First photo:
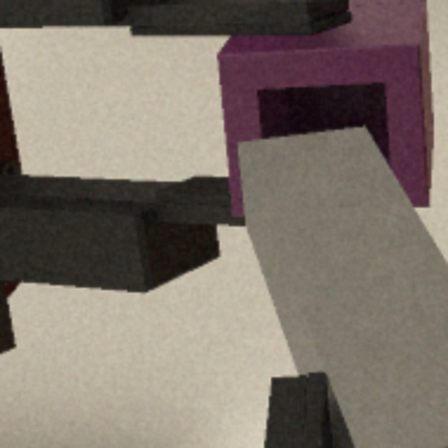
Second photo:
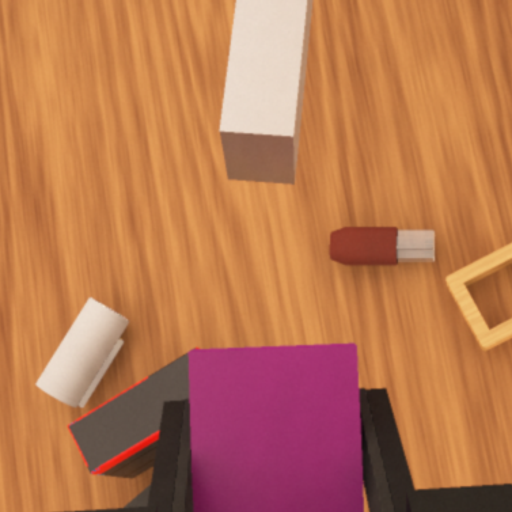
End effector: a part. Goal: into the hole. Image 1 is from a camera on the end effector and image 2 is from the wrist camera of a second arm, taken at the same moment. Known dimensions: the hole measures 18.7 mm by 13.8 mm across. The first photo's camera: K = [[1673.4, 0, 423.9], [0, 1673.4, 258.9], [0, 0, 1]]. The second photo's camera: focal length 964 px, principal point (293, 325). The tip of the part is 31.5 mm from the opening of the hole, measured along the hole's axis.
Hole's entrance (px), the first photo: (324, 132)
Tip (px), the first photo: (305, 176)
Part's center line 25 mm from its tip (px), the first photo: (341, 253)
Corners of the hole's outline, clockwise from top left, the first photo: (256, 89), (385, 82), (391, 174), (265, 181)
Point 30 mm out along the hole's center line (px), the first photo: (306, 186)
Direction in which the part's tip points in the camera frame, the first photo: [-0.23, -0.40, 0.89]
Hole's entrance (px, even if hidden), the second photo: (276, 351)
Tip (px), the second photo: (258, 159)
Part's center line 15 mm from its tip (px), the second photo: (267, 79)
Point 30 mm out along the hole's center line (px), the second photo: (269, 167)
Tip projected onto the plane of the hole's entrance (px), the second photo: (265, 351)
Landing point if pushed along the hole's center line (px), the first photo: (324, 120)
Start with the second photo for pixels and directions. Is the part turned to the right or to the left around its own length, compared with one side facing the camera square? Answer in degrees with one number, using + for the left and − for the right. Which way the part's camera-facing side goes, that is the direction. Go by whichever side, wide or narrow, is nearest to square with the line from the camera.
+5.8
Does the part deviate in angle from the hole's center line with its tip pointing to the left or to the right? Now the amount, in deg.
7.5 deg left
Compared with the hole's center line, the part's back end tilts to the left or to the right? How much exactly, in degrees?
7.5 deg right
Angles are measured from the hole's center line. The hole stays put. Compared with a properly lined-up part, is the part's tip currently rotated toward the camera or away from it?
The tip is rotated 13.8° toward the camera.
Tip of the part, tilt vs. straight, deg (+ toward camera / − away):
13.8°
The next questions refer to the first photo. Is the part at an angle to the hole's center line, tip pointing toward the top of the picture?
Yes
